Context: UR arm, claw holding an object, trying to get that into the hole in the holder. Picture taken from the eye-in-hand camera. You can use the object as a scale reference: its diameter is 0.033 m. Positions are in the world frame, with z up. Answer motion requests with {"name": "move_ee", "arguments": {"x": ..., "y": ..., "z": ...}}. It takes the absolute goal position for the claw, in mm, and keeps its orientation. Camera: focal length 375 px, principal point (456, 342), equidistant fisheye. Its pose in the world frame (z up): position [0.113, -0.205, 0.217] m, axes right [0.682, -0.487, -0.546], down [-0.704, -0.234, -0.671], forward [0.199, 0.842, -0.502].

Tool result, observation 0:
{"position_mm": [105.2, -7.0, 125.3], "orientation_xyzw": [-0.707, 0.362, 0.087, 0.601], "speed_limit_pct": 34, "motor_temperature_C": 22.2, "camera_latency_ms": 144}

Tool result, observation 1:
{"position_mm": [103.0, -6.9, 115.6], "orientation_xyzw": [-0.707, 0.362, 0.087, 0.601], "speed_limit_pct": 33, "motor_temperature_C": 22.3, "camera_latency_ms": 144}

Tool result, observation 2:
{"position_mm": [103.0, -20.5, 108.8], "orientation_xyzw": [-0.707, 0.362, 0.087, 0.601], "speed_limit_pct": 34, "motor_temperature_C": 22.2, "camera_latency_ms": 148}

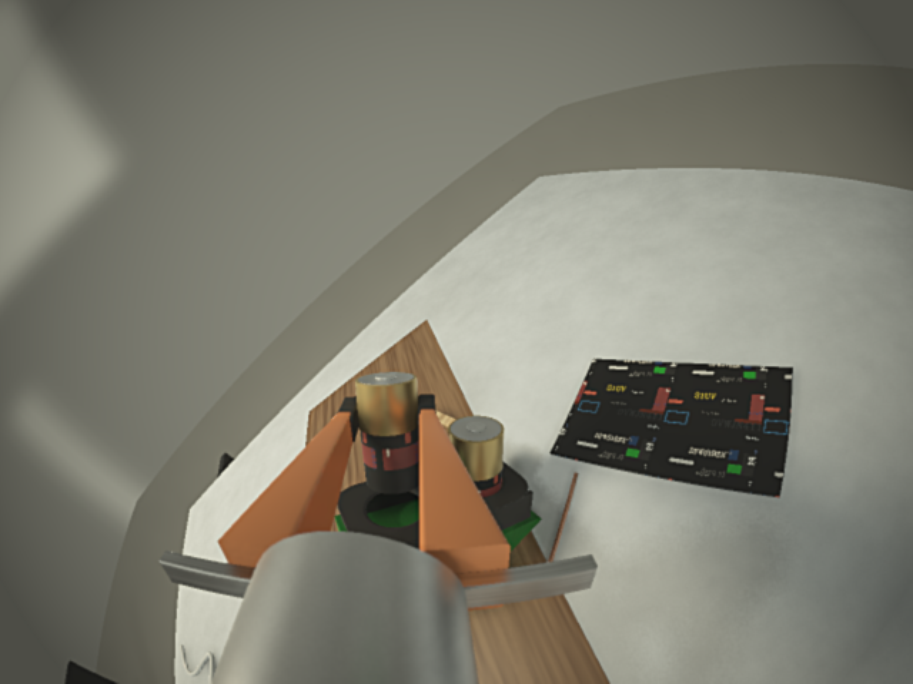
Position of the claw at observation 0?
[105.2, -7.0, 125.3]
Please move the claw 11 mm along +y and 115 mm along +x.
{"name": "move_ee", "arguments": {"x": 218.0, "y": -9.5, "z": 108.8}}
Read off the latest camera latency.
148 ms
